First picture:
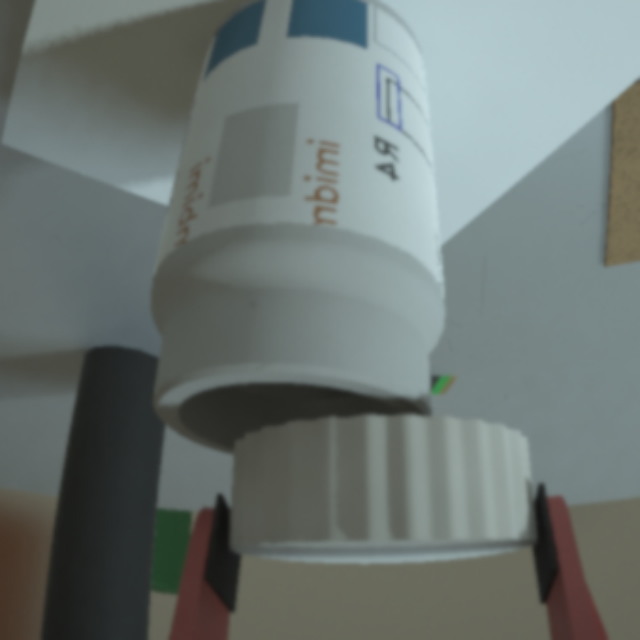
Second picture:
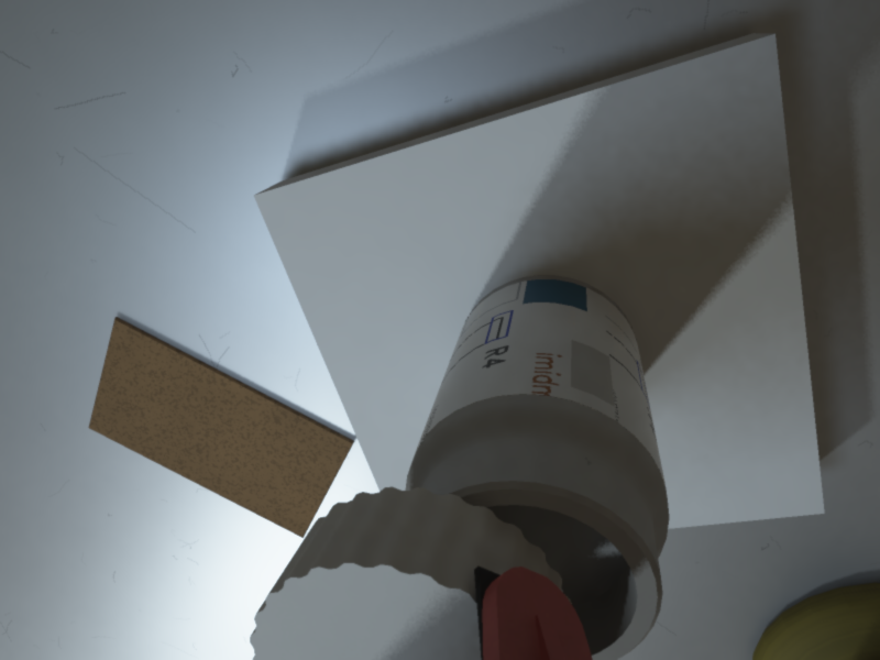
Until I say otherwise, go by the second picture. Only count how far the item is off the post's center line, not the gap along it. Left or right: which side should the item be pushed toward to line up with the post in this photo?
right
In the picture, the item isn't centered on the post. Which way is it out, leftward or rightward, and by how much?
Leftward, 18 mm
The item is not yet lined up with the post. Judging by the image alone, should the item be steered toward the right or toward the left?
Toward the right
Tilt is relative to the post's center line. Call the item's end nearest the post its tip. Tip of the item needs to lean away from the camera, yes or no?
No
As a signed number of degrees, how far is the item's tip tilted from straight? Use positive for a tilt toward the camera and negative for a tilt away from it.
-2°
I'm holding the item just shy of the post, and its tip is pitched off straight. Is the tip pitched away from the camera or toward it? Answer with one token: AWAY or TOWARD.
AWAY
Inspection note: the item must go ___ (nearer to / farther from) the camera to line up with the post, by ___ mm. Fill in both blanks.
Nearer to, 8 mm
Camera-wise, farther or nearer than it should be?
Farther
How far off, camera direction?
8 mm too far from the camera.
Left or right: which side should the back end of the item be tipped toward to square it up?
Right
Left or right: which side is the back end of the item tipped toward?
Left
